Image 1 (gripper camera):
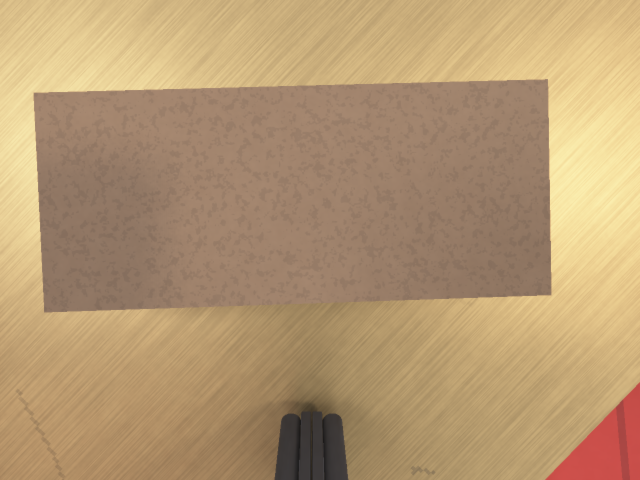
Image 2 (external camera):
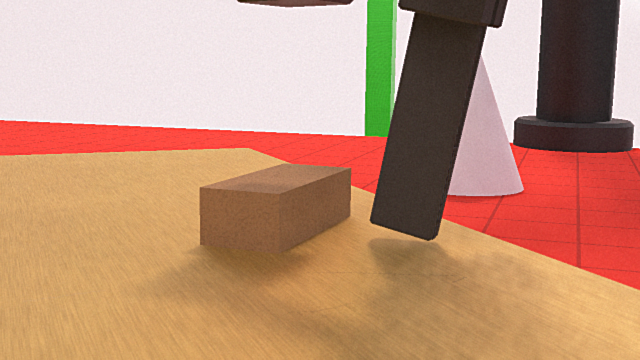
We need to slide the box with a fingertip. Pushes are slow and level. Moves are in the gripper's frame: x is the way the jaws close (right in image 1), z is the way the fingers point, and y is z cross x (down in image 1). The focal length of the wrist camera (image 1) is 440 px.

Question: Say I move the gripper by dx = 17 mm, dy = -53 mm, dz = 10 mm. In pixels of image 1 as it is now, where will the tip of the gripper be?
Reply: (410, 166)

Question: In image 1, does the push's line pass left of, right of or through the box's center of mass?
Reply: Right of it

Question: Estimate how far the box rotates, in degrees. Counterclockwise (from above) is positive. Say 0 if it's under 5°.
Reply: 43

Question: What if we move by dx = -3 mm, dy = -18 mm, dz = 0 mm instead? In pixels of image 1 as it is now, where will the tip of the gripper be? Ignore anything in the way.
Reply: (293, 376)
